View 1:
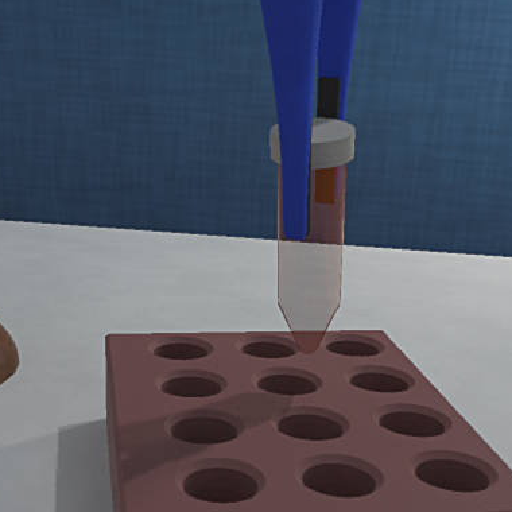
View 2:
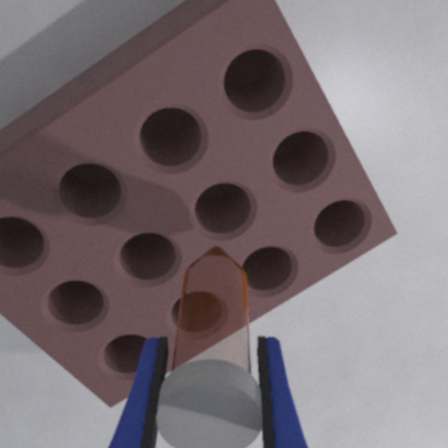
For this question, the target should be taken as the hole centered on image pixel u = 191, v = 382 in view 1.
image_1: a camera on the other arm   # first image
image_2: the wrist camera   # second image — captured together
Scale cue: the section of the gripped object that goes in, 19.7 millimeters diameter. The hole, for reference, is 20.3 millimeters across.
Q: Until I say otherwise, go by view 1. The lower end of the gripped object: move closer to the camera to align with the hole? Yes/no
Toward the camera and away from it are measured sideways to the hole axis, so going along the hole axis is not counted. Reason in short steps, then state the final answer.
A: View 1: tip at [307, 350], hole at [191, 382]
View 2: tip at [216, 252], hole at [171, 139]
Let g be the gap along the axis, d the offset away from view 1's camera, and s the offset to the right in view 1
s ≈ 37.6 mm
In view 1 it looks 11.6 mm out along the axis: 0.92 g + 0.39 d - 0.03 s = 11.6
In view 2 it looks 5.4 mm across the axis (right is positive): 0.99 d + 0.17 s = 5.4
Solving: g = 14.3 mm, d = -1.0 mm
Final answer: no

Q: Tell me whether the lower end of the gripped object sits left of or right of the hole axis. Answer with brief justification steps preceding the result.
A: Tip at [307, 350], hole at [191, 382]
Gap along the axis ≈ 14.2 mm
Pushed straight in, it lands at [304, 390]
Its miss has a component of 113.3 px right
Scale that way ≈ 3.01 px/mm
Offset = 113.3 / 3.01 = 37.6 mm
Final answer: right

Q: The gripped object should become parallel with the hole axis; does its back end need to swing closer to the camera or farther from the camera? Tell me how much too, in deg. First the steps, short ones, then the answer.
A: If it were straight, the gripped object would be seen about 69° from end-on
It's seen about 60° from end-on
Its back end leans 69 - 60 = 9° closer to the camera, so its tip points farther from the camera
Final answer: 9 degrees farther
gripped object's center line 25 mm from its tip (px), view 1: [309, 280]
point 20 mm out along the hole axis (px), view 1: [193, 326]
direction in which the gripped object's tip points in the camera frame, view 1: [0.04, 0.84, 0.54]
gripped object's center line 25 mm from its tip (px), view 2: [214, 296]
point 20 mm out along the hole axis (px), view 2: [177, 163]
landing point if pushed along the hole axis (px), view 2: [210, 231]
